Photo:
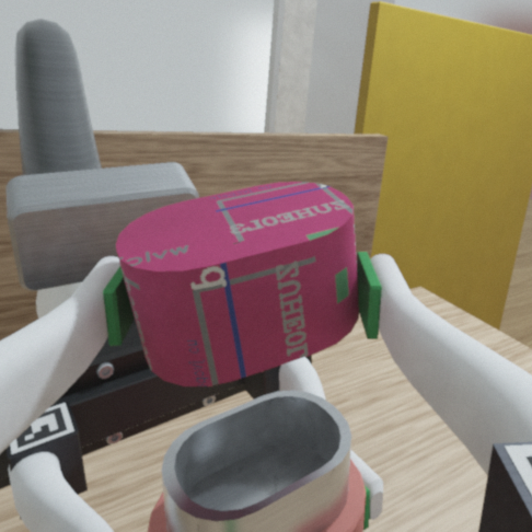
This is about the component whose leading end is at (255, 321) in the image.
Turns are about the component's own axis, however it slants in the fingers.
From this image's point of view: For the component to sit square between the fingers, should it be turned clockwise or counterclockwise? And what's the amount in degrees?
clockwise, 17°
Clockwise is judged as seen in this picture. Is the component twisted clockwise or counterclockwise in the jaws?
counterclockwise
